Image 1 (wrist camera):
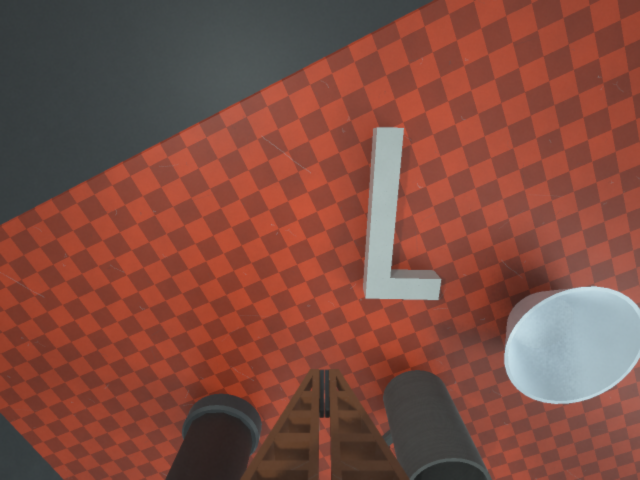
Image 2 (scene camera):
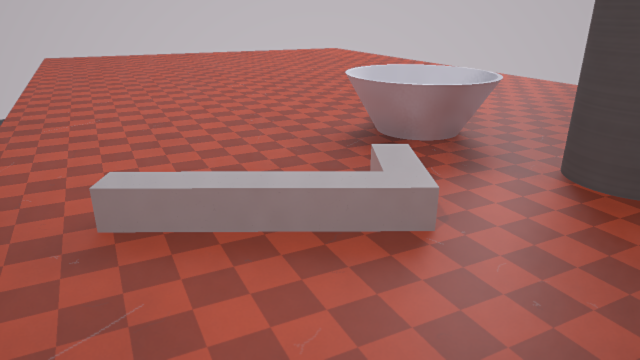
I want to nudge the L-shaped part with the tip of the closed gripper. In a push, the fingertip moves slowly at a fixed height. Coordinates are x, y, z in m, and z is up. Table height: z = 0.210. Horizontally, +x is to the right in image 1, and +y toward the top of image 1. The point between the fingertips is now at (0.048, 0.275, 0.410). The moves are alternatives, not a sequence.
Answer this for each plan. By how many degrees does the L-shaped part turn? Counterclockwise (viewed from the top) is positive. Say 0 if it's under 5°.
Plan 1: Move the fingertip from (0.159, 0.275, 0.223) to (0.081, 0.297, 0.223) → 15
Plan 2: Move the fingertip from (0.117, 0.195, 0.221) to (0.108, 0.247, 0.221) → 0
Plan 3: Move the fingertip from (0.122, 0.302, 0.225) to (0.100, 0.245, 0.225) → 0
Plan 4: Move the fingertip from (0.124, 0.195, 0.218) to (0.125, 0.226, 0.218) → 0
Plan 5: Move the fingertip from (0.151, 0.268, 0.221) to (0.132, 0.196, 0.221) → -15
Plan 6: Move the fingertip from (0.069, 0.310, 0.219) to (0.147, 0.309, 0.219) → -40
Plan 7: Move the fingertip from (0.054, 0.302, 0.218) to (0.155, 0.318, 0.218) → -43
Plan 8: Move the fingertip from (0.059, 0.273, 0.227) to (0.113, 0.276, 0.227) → 0
